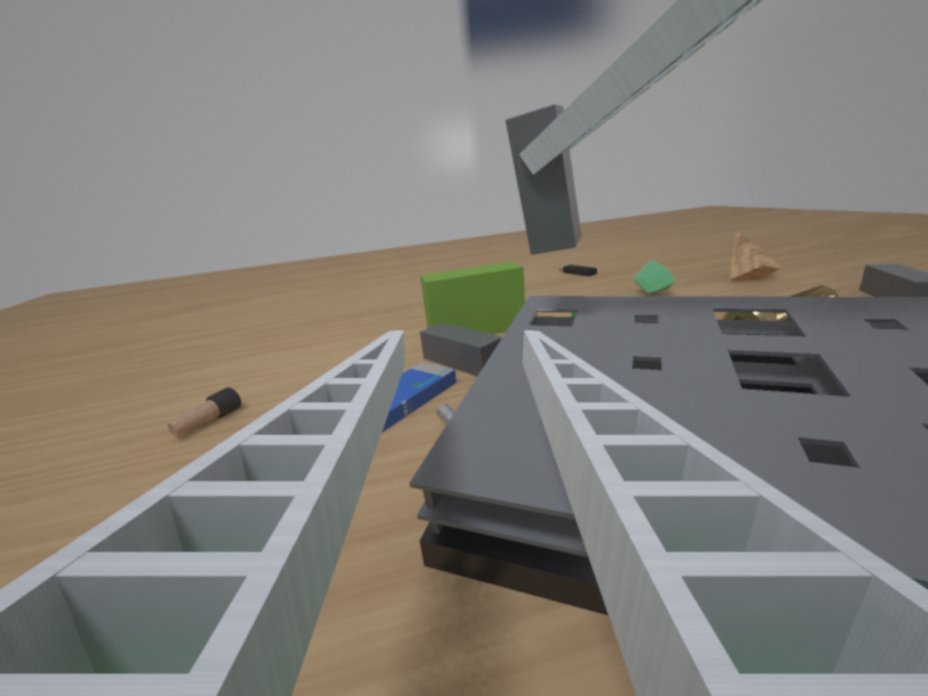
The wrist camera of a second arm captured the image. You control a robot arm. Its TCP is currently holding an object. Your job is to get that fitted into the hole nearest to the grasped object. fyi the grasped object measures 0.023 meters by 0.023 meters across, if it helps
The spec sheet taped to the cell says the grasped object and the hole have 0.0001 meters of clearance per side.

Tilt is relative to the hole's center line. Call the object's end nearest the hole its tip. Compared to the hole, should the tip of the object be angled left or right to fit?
Left.

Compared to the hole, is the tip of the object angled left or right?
Right.

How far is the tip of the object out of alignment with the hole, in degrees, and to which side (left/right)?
7 degrees, right

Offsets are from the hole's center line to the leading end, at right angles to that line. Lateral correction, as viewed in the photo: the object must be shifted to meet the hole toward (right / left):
Left

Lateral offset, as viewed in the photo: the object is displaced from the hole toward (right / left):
Right

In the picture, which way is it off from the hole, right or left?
right
